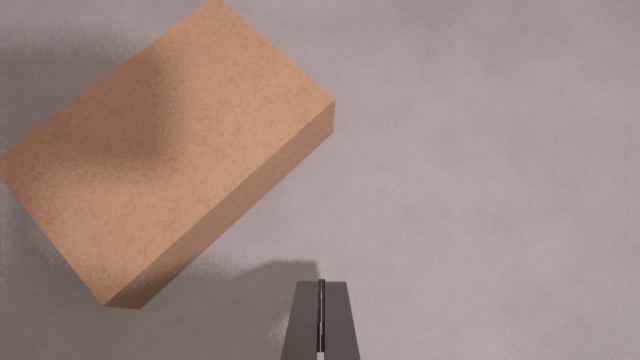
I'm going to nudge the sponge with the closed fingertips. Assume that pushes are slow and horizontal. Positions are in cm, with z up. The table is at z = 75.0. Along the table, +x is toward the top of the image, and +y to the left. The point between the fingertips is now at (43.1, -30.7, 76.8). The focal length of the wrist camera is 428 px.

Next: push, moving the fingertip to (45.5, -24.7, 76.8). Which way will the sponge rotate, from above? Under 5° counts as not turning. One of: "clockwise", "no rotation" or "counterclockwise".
clockwise

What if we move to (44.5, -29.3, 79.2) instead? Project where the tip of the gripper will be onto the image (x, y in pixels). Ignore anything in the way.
(268, 234)

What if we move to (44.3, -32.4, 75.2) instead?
(367, 261)

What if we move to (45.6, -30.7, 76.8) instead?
(321, 214)
